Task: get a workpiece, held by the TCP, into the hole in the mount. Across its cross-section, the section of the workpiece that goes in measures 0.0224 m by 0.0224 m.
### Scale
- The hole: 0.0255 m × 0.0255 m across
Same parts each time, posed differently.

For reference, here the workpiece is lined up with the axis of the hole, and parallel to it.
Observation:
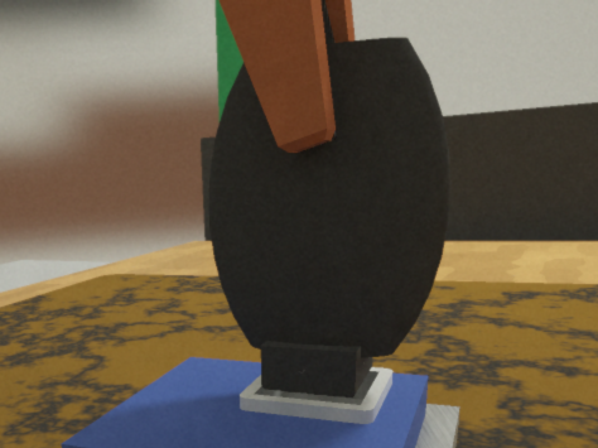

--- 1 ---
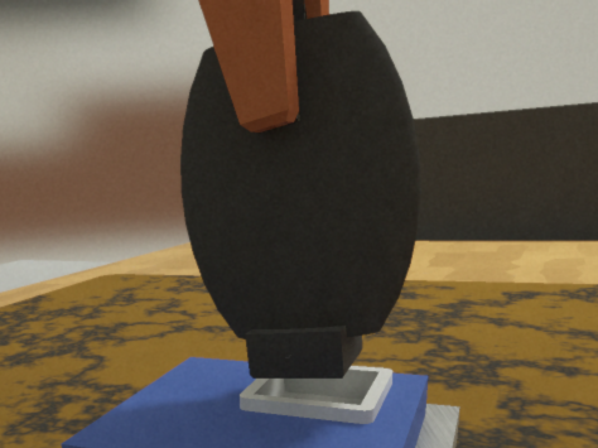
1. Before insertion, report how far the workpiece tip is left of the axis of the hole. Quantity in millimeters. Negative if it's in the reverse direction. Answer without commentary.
3

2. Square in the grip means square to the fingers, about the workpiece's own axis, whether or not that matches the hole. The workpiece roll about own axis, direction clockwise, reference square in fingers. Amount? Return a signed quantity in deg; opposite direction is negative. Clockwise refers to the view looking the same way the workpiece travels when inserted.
0.0

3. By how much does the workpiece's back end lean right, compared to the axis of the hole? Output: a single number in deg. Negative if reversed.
-5.2

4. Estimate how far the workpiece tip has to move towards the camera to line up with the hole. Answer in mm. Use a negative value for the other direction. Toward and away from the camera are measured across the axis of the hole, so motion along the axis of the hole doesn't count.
-2

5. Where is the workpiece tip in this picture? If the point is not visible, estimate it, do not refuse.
[308, 365]

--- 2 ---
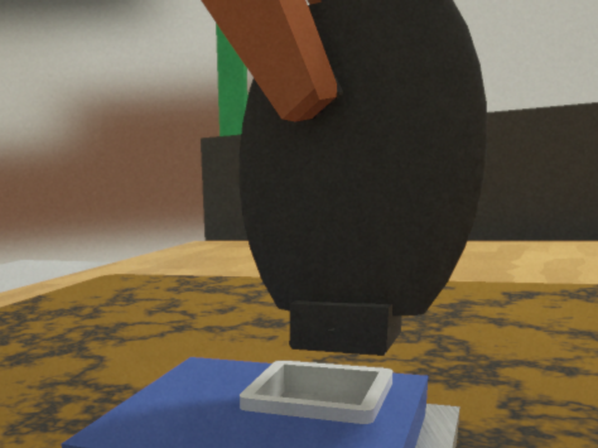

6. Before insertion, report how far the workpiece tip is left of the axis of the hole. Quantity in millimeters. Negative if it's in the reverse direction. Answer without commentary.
-7

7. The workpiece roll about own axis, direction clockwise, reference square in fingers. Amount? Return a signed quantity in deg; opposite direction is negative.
-23.1

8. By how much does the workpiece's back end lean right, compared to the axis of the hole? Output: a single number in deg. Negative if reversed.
0.7

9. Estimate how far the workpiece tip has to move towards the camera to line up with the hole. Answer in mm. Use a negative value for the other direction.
2

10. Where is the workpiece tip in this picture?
[346, 342]
